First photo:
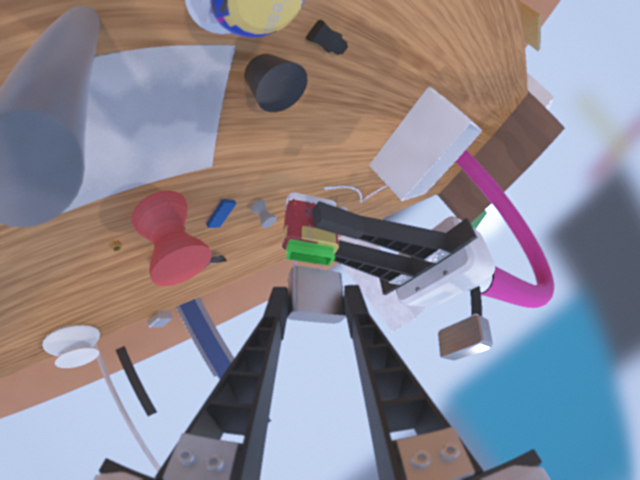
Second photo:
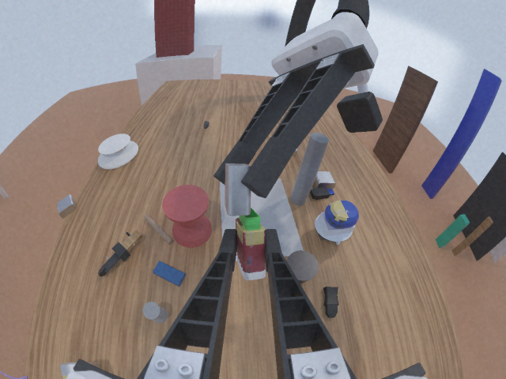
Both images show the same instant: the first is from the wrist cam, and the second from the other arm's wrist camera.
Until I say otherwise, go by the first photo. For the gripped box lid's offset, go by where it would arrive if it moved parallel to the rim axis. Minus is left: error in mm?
3.2 mm
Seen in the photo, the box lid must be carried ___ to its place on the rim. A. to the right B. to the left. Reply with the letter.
B
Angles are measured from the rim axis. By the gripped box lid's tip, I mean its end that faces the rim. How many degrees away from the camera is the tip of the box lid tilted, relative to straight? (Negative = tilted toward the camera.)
2°
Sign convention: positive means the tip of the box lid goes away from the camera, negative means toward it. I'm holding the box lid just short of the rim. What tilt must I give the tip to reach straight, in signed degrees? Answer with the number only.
-2
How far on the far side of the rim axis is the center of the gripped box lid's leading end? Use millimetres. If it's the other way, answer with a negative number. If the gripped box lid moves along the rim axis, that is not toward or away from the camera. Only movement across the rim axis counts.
11.3
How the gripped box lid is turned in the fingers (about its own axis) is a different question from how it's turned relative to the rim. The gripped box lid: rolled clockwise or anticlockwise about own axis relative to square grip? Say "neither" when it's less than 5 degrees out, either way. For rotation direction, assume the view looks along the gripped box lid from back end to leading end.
clockwise
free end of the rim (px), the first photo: [310, 258]
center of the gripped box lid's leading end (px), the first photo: [315, 274]
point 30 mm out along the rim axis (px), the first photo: [309, 303]
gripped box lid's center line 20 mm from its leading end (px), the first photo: [316, 302]
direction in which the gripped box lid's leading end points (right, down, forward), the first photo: [-0.05, -0.79, 0.61]
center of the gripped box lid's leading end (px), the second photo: [236, 208]
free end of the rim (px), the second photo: [248, 212]
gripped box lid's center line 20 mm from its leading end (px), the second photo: [236, 179]
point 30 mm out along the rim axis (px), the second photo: [247, 171]
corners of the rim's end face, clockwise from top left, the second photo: [238, 208], [251, 207], [261, 217], [246, 218]
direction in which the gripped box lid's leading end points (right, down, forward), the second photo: [-0.03, 0.99, 0.16]
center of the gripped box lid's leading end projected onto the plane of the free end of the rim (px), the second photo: [236, 215]
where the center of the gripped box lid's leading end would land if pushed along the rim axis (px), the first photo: [315, 267]
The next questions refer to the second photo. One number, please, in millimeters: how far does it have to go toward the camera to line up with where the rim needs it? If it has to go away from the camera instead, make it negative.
-7.9 mm
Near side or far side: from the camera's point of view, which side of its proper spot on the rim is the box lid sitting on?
Near side
